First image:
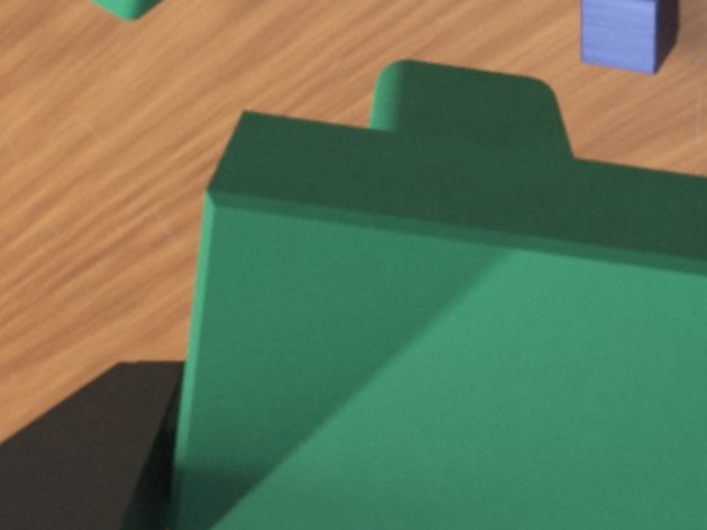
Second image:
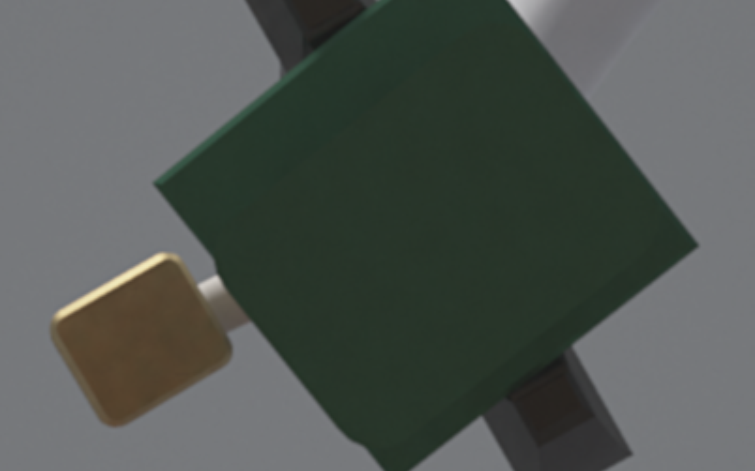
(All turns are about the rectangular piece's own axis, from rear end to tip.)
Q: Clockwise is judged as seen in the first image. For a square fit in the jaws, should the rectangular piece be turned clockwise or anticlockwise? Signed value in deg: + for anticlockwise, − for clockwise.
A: +8.7
